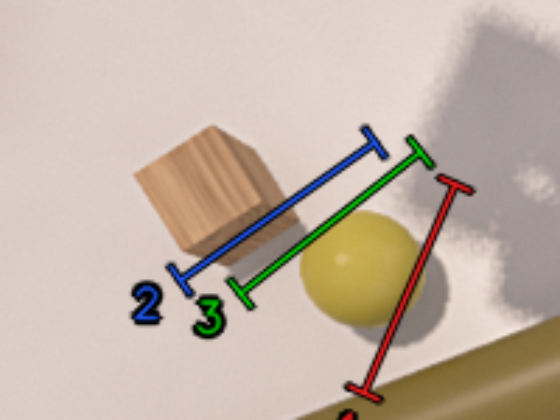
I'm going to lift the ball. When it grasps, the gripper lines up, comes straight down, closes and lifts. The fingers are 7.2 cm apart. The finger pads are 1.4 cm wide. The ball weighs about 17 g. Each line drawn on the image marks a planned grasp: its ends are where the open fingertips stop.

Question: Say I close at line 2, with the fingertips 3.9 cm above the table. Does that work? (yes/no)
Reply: no
